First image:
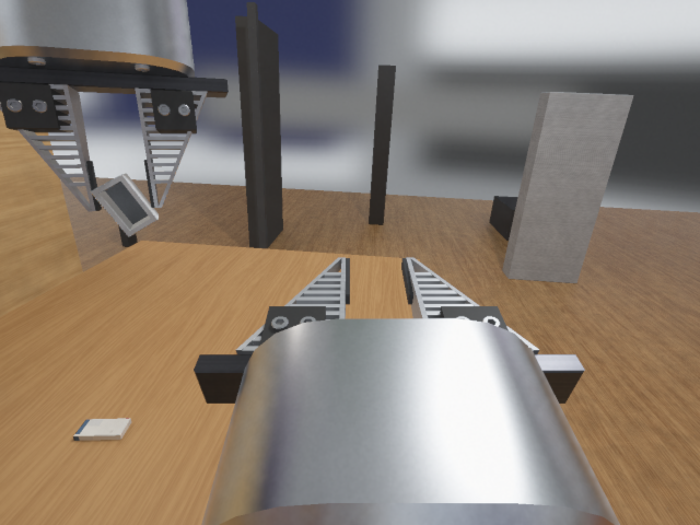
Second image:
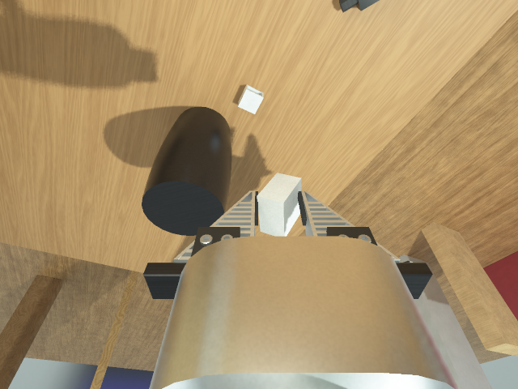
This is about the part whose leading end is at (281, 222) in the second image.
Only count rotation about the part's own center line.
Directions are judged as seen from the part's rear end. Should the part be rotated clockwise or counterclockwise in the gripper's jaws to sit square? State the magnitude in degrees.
Counterclockwise, 28.3°

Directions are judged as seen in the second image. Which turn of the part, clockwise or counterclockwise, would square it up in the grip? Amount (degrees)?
Counterclockwise, 28.3°

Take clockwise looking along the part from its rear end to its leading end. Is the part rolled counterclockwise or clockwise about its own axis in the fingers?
Clockwise
